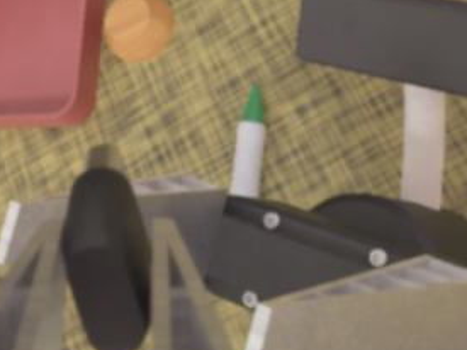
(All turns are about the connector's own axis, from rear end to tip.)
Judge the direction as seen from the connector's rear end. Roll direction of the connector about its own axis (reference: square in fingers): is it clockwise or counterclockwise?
counterclockwise
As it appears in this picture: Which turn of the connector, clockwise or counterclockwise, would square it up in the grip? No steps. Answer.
clockwise
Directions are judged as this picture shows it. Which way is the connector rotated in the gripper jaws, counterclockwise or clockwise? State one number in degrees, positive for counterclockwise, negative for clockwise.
15.0
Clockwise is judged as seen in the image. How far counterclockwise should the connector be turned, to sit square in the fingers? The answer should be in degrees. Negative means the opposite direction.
-15.0
